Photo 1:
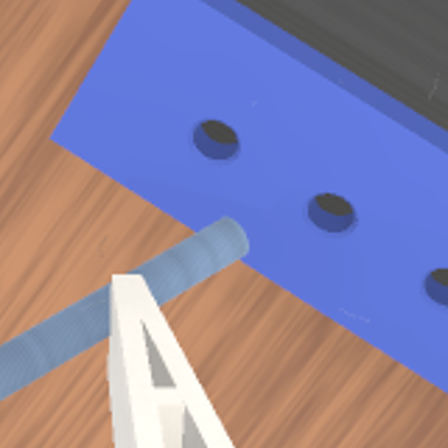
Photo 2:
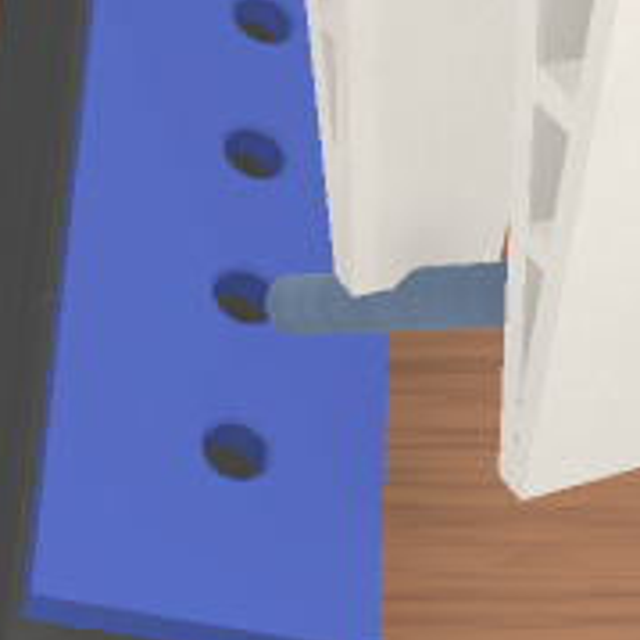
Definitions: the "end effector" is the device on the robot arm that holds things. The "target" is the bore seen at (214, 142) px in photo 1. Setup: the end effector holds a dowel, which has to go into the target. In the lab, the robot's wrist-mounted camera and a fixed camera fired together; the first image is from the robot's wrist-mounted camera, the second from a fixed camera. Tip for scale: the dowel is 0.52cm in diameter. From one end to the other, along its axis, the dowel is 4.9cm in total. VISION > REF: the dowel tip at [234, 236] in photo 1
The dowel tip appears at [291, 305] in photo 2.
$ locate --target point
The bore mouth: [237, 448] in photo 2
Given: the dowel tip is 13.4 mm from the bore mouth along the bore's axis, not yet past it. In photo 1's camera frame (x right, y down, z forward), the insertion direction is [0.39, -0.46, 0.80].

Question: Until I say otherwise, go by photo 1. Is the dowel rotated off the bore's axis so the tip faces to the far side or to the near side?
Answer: near side
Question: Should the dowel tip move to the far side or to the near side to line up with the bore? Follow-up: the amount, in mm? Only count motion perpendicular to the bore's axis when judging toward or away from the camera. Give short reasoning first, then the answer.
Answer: Photo 1: tip at [234, 236], bore at [214, 142]
Photo 2: tip at [291, 305], bore at [237, 448]
Let g be the gap along the axis, d the offset away from photo 1's camera, and s the offset to the right in photo 1
s ≈ 7.3 mm
In photo 1 it looks 9.1 mm out along the axis: 0.57 g + 0.82 d - 0.03 s = 9.1
In photo 2 it looks -1.7 mm across the axis (right is positive): 0.88 d - 0.48 s = -1.7
Solving: g = 13.4 mm, d = 2.0 mm
Final answer: 2.0 mm to the near side
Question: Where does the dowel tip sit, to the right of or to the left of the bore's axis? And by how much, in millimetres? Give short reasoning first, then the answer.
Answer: Tip at [234, 236], bore at [214, 142]
Gap along the axis ≈ 13.4 mm
Pushed straight in, it lands at [260, 178]
Its miss has a component of 56.8 px right
Scale that way ≈ 7.83 px/mm
Offset = 56.8 / 7.83 = 7.3 mm
Final answer: 7.3 mm right
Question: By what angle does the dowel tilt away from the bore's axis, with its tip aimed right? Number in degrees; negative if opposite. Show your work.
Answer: Tip at [234, 236]
30 mm back along its center line: [36, 352]
If it were straight, that would be at [161, 398]
The difference has a component of 134.9 px left
At about 9.34 px/mm, that's 134.9 / 9.34 = 14.4 mm
Its back end leans asin(14.4 / 30) = 29° that way, so its tip points right
Final answer: 29
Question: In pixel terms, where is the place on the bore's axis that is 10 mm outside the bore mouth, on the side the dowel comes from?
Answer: [192, 183]
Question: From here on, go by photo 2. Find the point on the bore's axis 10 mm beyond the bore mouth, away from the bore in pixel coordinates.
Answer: [267, 392]
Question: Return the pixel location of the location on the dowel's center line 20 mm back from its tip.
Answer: [419, 298]
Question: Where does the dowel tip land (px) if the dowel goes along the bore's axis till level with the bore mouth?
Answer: [250, 382]
